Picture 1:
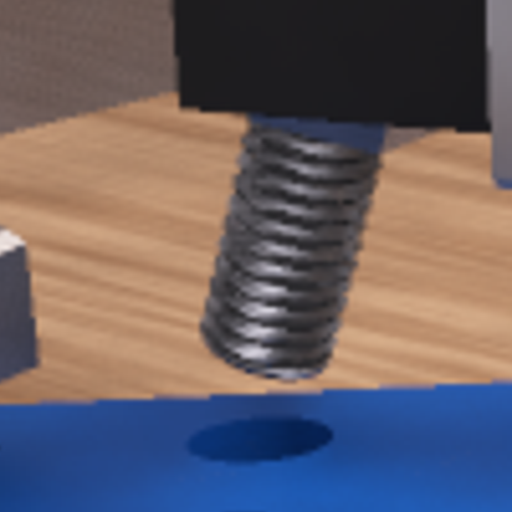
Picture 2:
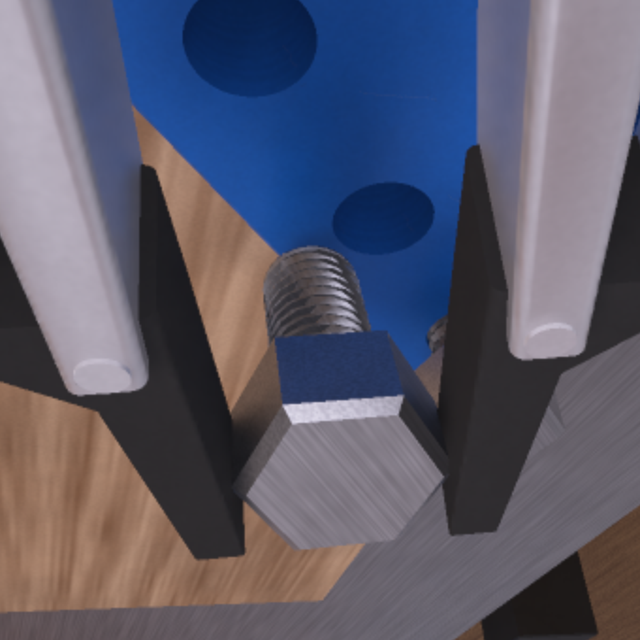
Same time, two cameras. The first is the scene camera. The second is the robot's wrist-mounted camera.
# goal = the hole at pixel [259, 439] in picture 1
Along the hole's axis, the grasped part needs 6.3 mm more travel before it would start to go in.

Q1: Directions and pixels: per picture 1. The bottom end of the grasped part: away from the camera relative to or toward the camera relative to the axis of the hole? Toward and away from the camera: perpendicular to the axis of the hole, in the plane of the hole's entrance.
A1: away
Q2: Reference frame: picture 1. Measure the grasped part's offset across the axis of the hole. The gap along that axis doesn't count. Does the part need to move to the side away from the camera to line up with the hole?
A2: No
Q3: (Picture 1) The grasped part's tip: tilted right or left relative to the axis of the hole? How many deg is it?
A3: 17 deg left
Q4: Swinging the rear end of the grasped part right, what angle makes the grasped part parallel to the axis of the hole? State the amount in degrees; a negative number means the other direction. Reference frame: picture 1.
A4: -17
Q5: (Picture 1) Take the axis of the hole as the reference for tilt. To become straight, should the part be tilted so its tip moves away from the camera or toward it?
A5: It should be tilted so its tip moves toward the camera.
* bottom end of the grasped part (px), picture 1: (265, 347)
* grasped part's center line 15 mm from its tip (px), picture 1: (293, 230)
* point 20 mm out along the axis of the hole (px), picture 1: (244, 264)
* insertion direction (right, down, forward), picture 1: [0.06, 0.90, 0.43]
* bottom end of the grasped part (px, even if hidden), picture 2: (310, 286)
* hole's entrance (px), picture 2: (383, 220)
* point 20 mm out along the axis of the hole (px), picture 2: (403, 322)
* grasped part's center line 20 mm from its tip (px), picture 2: (323, 358)
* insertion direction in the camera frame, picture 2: [-0.16, -0.90, 0.41]
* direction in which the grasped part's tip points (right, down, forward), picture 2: [-0.18, -0.69, 0.70]
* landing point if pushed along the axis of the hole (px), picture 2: (306, 256)
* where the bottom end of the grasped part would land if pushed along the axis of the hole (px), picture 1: (269, 400)
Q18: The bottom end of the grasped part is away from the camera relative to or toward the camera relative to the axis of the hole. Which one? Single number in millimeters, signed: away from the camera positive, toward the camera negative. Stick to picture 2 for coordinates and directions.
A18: +5.7
